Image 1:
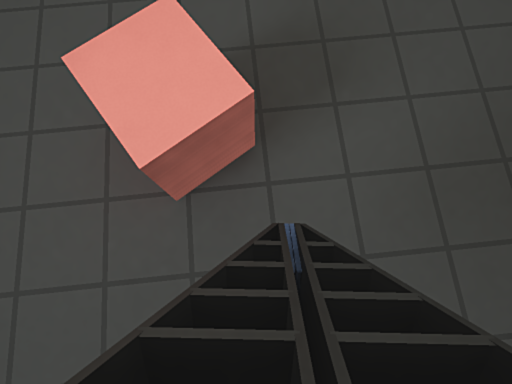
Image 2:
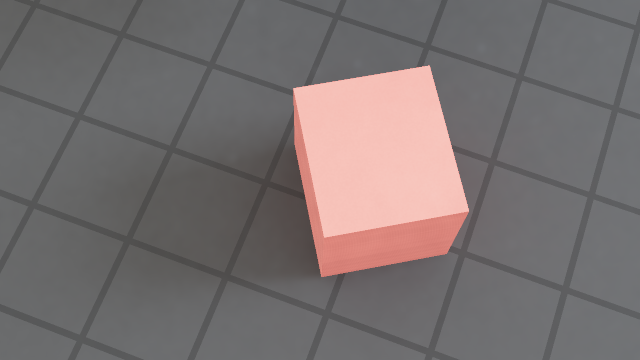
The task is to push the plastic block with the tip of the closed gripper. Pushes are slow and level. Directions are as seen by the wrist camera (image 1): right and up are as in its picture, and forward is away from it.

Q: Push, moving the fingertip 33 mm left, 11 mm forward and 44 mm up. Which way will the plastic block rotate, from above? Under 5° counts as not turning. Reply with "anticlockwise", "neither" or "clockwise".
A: neither
